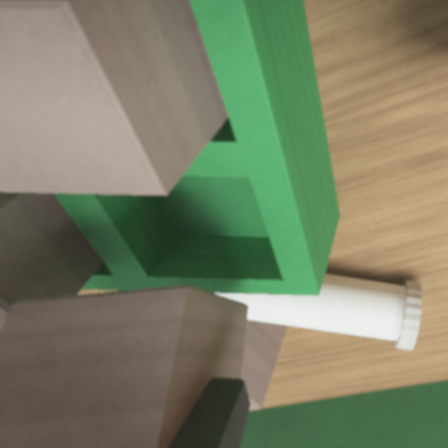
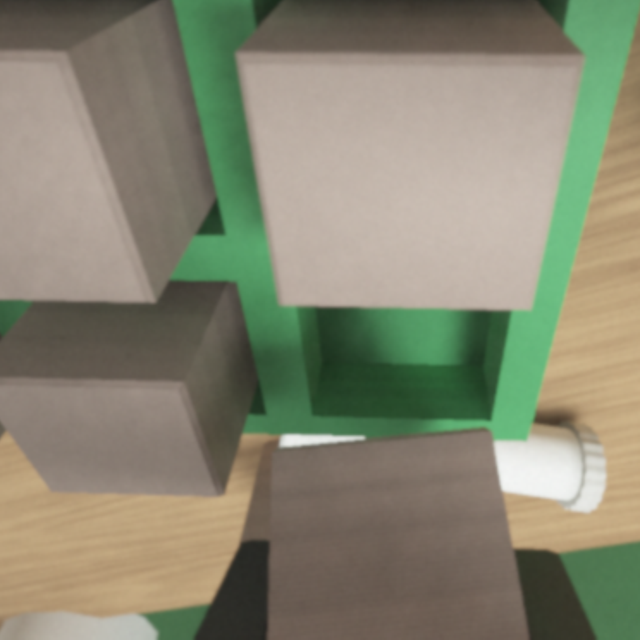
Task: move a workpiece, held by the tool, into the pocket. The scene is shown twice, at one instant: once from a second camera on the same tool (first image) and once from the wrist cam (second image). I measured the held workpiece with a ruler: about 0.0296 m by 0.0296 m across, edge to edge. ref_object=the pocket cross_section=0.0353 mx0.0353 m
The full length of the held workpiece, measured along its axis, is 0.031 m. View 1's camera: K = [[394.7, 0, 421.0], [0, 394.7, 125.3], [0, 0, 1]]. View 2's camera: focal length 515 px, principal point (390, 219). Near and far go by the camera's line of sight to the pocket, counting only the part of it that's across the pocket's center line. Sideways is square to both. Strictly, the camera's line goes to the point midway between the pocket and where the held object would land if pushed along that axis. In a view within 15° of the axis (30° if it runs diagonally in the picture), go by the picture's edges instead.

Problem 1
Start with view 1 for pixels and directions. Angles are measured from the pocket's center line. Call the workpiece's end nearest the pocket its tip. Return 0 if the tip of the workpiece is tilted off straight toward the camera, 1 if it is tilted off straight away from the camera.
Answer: 0

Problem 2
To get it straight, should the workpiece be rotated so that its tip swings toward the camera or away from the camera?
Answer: Away from the camera

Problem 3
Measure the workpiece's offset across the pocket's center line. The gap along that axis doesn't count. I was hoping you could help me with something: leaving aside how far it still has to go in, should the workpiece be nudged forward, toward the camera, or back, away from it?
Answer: forward

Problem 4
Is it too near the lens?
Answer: No

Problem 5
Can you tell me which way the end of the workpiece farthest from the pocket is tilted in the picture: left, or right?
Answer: Right

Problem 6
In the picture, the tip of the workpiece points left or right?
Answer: left
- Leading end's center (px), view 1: (150, 301)
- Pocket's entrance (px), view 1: (192, 232)
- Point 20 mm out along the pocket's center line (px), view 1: (139, 316)
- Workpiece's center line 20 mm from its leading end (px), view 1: (123, 420)
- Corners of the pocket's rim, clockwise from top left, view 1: (80, 173), (249, 177), (283, 280), (147, 276)
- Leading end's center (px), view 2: (383, 448)
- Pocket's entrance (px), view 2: (402, 358)
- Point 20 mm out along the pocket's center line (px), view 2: (401, 467)
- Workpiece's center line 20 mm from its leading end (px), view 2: (395, 603)
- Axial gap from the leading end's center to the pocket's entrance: 14.4 mm
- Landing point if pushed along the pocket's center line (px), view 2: (386, 374)
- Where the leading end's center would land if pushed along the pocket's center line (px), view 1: (186, 245)
